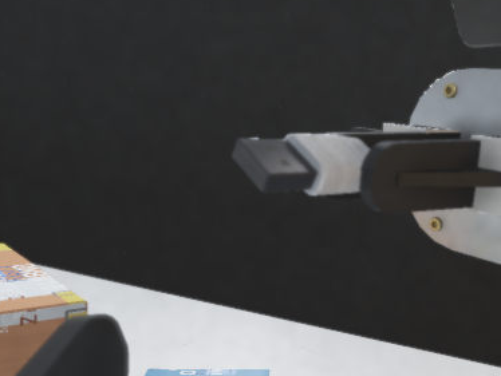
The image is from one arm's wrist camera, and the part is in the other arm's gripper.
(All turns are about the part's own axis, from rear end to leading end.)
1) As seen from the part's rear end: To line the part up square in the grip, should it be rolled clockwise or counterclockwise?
Clockwise
